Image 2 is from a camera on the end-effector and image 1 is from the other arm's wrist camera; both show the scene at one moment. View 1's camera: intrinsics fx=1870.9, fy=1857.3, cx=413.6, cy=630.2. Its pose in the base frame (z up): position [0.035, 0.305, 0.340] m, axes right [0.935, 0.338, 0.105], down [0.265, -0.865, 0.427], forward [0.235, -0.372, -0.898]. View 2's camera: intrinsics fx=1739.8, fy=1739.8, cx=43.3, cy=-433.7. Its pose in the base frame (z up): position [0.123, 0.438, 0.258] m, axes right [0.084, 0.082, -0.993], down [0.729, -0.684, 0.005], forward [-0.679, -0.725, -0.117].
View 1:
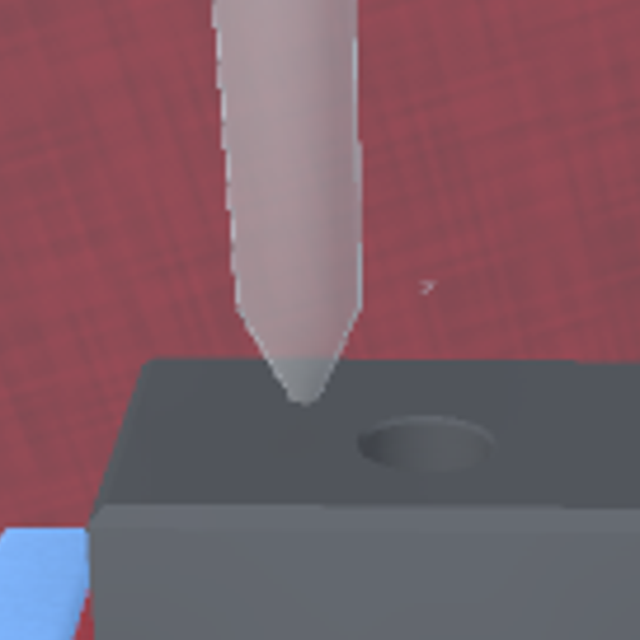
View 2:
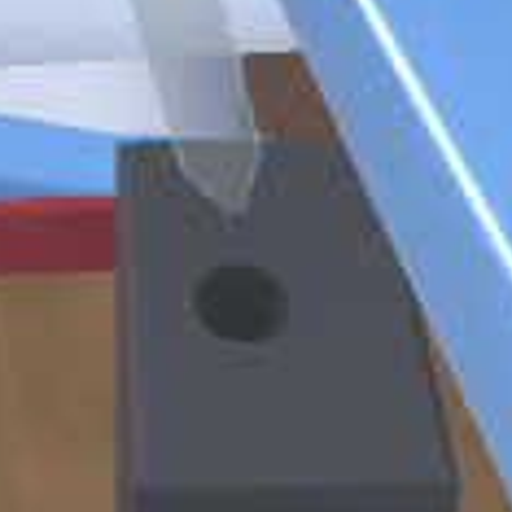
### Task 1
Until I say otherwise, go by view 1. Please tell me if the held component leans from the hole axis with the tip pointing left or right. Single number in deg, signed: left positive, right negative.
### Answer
-1

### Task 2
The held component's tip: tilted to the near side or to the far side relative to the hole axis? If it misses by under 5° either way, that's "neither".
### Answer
far side
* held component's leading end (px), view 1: x=304, y=394
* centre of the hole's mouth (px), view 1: x=426, y=443
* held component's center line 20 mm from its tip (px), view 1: x=290, y=123
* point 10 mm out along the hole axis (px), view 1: x=428, y=304
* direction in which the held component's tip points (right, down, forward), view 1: [0.00, 0.74, 0.68]
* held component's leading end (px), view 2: x=235, y=206
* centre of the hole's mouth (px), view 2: x=242, y=300
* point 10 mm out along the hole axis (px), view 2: x=246, y=226
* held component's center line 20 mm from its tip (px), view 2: x=193, y=57
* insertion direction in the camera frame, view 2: [0.02, 0.89, 0.46]
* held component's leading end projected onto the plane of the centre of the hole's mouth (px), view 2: x=233, y=231
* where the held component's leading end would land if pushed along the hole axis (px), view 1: x=305, y=441
